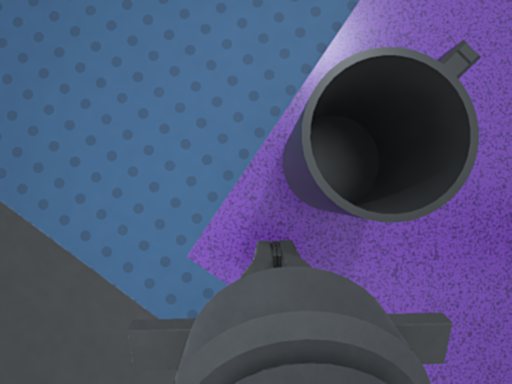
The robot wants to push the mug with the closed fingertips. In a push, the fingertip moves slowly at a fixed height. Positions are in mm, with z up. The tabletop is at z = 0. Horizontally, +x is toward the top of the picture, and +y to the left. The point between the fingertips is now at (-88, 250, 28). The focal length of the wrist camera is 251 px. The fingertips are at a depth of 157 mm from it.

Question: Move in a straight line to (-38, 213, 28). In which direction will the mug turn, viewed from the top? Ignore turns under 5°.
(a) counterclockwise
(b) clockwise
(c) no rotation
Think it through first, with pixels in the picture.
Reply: The push goes from (274, 254) to (332, 174).
In the picture, it goes mostly up.
The center of mass is at (356, 146). Projected to the push's height, it's at (351, 148).
The push's line passes through the center of mass.
Pushing up, through the center of mass, slides it with almost no turn.
Answer: c
